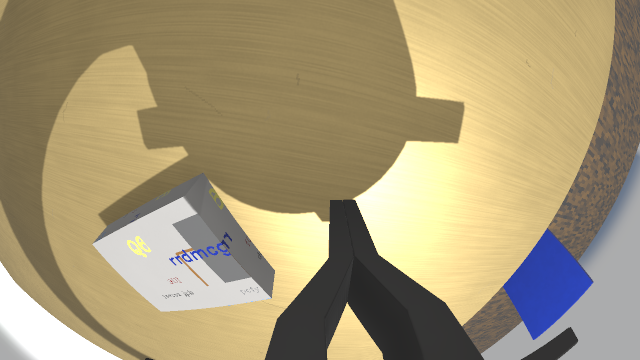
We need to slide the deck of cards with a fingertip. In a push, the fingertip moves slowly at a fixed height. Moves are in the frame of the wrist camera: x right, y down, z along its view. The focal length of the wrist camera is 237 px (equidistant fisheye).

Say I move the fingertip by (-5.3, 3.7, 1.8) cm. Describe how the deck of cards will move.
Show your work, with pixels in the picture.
The push goes from (341, 226) to (227, 288).
In the picture, it goes mostly left.
The center of mass is at (173, 261).
The push's line passes below the center of mass.
Pushing left, below the center of mass, turns it clockwise.
Answer: It slides, and turns clockwise by about 25° (seen from above).

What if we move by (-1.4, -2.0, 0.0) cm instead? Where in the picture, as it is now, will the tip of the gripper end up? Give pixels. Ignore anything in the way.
(302, 170)

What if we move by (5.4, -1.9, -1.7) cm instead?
(495, 173)

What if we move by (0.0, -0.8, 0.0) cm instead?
(341, 205)

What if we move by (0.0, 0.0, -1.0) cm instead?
(343, 232)
